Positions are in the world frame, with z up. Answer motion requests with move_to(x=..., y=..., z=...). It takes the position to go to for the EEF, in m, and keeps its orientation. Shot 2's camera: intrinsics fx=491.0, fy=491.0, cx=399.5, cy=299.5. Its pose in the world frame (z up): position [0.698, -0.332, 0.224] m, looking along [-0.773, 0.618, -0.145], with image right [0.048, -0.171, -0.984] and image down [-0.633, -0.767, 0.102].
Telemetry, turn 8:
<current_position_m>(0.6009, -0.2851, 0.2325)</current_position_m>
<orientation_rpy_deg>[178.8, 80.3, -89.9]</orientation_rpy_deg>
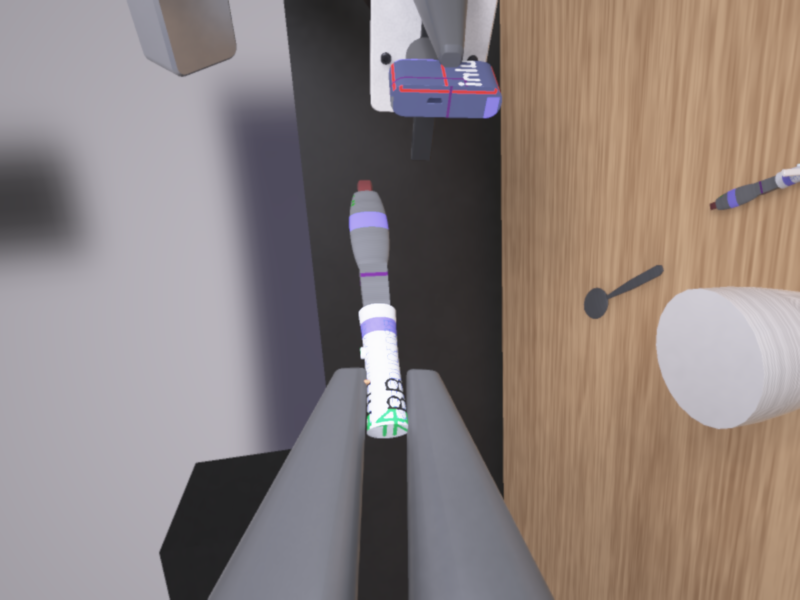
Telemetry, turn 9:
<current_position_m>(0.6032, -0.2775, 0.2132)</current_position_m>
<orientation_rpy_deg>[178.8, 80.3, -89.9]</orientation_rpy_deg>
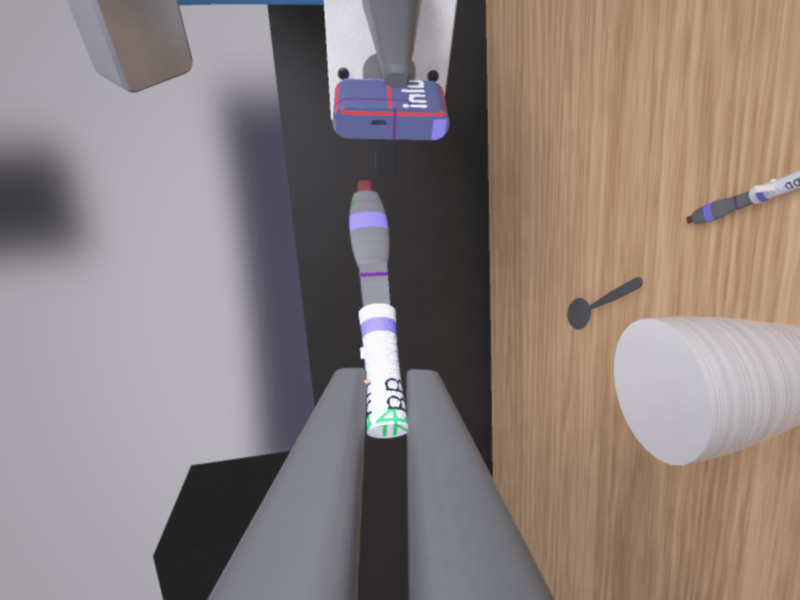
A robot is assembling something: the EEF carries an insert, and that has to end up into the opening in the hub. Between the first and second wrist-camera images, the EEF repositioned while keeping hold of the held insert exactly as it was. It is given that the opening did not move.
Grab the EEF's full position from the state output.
(0.6032, -0.2775, 0.2132)
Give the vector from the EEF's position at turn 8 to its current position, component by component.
(0.0023, 0.0076, -0.0193)
